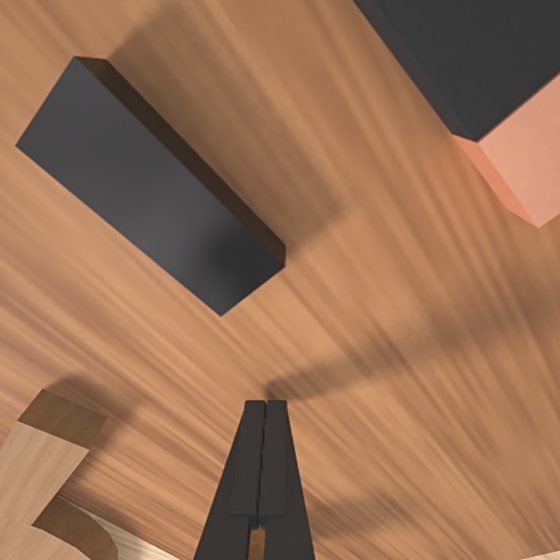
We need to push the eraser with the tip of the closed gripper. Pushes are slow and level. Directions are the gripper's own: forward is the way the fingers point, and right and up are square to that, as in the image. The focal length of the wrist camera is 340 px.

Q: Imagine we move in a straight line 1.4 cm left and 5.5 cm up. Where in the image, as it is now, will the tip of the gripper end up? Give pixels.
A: (209, 277)

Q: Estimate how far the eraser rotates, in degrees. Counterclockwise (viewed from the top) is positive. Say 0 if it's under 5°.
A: 0
